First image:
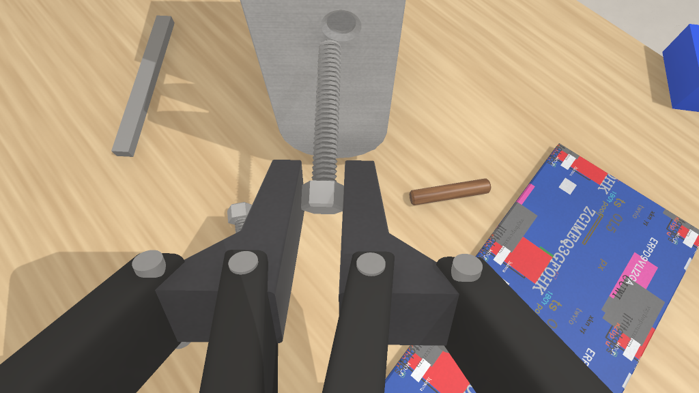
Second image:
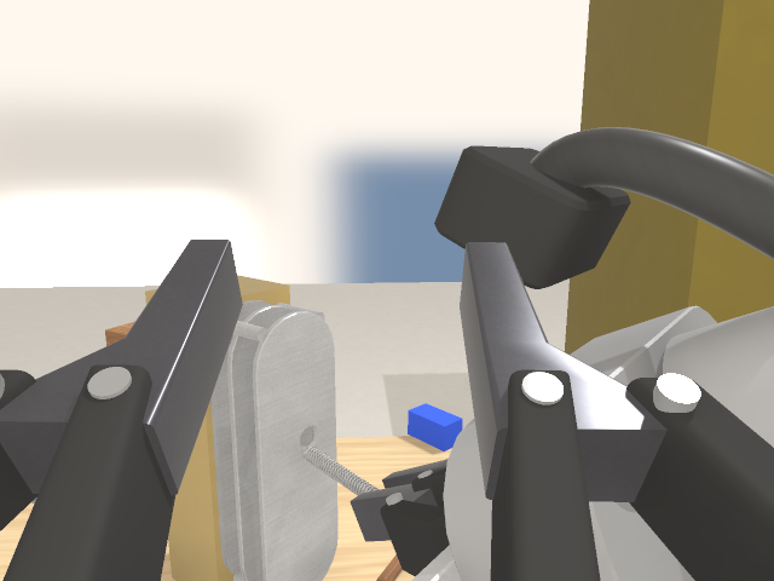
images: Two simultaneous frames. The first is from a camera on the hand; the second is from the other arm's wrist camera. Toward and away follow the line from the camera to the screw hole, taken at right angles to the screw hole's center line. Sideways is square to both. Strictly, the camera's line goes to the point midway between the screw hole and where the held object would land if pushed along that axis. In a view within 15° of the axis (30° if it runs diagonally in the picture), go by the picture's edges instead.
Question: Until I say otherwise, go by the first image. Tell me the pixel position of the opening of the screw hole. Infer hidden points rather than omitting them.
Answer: (341, 26)

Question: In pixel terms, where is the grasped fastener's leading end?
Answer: (330, 46)

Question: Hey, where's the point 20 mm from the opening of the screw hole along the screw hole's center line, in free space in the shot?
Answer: (339, 92)

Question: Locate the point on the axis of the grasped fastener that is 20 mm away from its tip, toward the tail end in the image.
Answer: (326, 118)

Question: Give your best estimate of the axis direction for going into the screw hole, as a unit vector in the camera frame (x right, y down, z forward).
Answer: [0.01, -0.92, 0.40]

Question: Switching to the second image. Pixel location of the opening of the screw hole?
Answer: (309, 438)

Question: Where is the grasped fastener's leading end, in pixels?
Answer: (308, 452)

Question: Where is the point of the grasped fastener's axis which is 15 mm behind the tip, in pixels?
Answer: (336, 471)

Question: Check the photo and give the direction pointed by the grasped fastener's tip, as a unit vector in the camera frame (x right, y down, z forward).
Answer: [-0.76, -0.30, 0.58]

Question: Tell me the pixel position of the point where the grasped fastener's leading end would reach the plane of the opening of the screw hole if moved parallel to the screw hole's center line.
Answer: (304, 450)

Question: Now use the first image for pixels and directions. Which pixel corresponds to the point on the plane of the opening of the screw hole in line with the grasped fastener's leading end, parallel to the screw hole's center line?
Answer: (330, 38)

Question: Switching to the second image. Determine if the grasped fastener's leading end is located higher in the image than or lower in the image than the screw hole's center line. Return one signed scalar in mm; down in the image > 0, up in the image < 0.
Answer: 4.9

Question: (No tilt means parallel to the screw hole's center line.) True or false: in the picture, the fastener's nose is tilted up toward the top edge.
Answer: True

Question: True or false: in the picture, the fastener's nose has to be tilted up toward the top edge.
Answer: False

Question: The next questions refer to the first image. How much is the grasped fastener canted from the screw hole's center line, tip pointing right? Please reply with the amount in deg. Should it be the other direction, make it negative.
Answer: 0
